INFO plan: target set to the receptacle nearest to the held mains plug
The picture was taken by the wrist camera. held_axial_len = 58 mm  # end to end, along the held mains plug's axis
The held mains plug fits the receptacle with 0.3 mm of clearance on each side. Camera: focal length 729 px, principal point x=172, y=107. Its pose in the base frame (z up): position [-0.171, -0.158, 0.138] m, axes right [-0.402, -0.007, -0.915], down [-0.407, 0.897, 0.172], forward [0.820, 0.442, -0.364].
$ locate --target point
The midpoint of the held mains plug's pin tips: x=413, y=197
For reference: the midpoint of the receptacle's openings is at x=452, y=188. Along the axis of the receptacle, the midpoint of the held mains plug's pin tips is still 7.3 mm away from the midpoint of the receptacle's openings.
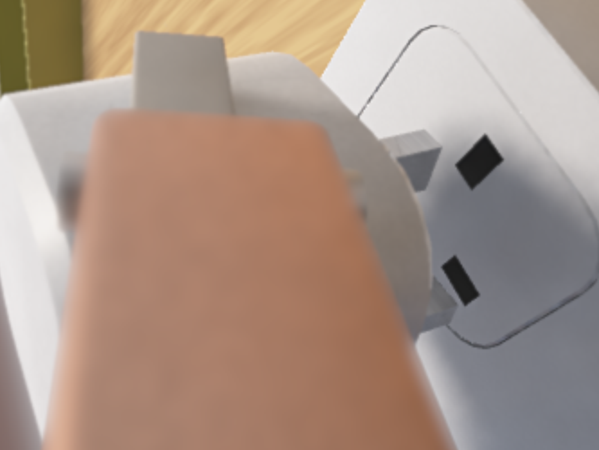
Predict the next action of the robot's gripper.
Twist the held mains plug 18° clockwise, as seen from its tail end. Then push it straight in.

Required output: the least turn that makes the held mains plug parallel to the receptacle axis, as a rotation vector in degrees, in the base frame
[0, -1, 0]

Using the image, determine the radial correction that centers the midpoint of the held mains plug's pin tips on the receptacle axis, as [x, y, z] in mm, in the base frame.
[-0.2, 0.2, 0.0]

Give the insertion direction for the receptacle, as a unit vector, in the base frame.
[0.00, 0.00, -1.00]

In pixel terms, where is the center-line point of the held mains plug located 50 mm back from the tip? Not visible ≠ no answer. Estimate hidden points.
x=86, y=283

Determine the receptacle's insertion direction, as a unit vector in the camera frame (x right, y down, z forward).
[0.92, -0.17, 0.36]

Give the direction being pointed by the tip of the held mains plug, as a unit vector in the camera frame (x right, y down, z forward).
[0.92, -0.17, 0.35]

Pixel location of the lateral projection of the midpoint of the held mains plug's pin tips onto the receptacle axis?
x=413, y=199
